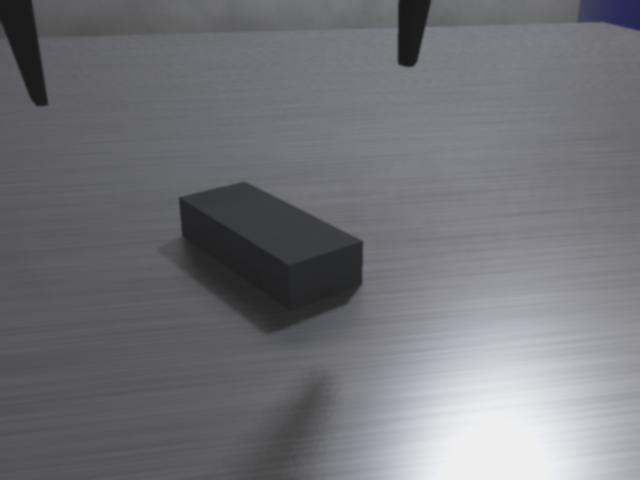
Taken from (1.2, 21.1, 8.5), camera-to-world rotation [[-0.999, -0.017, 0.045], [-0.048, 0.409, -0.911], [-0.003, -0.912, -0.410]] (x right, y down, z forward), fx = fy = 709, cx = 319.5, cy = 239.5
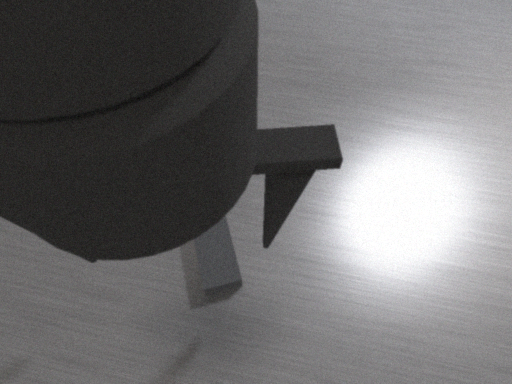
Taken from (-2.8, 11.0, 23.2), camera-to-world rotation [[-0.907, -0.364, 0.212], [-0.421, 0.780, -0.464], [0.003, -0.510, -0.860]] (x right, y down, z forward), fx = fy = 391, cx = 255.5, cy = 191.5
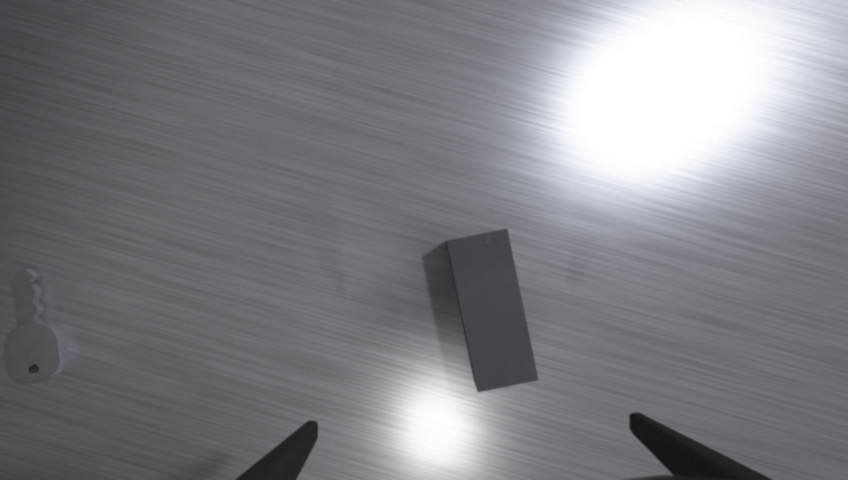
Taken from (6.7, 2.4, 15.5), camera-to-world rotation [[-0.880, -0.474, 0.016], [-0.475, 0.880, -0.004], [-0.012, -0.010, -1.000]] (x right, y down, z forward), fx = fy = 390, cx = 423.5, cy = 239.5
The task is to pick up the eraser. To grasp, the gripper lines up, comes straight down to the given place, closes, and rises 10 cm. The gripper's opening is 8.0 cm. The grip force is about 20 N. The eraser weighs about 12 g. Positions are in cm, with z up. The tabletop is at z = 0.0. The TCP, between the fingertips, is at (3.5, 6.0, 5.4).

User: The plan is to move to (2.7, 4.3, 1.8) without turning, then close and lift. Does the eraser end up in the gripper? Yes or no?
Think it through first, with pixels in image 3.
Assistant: Open fingertips: (391, 349) and (620, 343)
Their height above the table: 1.8 cm
Way in: clear.
Between the pads: nothing. They close 0.5 cm short of it.
Answer: No
